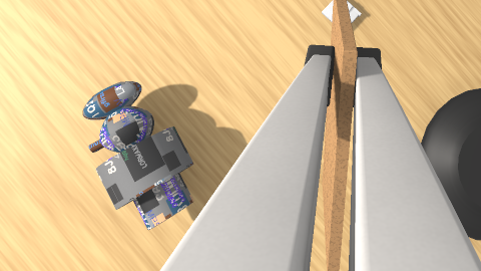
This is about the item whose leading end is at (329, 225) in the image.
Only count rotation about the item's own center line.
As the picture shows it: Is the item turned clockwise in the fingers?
no

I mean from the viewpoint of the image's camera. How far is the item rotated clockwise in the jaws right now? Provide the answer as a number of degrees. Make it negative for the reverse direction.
-6

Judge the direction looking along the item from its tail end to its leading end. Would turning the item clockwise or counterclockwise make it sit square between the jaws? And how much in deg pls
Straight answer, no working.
6 degrees clockwise
